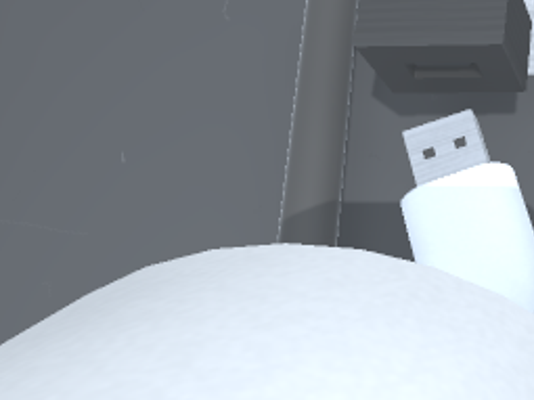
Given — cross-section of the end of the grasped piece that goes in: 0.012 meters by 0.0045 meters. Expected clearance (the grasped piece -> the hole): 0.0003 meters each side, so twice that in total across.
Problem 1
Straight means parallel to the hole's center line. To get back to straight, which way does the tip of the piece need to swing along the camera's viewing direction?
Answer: Toward the camera
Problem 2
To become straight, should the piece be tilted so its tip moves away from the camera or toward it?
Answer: It should be tilted so its tip moves toward the camera.
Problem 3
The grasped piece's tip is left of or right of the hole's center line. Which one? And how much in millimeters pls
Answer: 0.6 mm right
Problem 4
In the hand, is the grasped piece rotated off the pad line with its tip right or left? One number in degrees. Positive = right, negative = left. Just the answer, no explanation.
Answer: -21.4
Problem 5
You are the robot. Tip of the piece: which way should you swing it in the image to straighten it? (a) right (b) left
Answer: a
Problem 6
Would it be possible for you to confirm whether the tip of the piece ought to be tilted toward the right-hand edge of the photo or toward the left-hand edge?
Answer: It ought to be tilted toward the right-hand edge.
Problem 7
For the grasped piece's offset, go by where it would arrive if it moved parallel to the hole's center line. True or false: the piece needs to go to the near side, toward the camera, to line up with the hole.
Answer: True
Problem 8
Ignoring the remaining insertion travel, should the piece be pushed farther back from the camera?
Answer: No.
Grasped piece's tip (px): (440, 125)
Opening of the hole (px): (444, 70)
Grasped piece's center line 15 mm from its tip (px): (462, 201)
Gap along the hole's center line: 9.0 mm
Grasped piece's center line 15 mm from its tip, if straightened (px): (429, 207)
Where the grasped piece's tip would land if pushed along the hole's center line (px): (446, 79)
